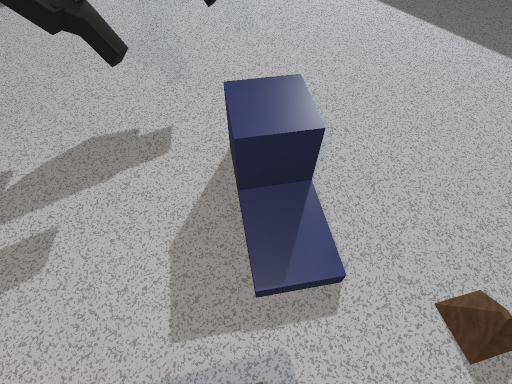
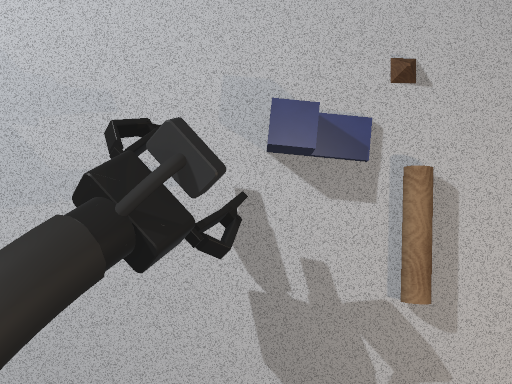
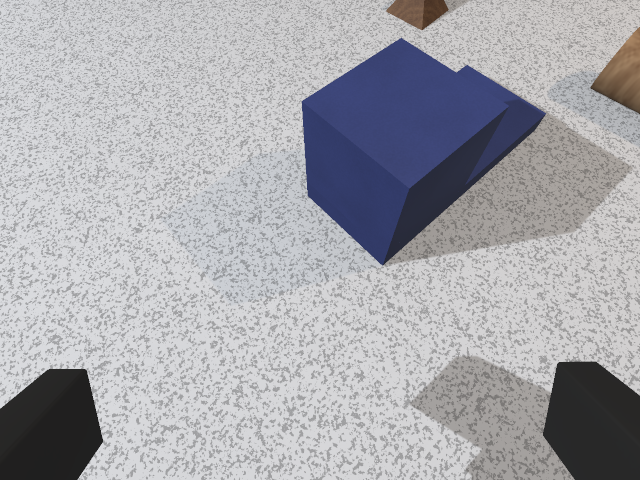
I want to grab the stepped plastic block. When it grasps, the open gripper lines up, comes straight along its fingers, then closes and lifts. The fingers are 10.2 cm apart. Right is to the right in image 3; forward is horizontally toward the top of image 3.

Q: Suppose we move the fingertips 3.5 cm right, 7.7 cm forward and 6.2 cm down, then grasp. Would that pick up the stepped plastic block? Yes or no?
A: No

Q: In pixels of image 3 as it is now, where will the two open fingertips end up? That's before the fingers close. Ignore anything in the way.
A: (287, 235) and (506, 232)

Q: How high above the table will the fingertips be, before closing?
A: 1.1 cm
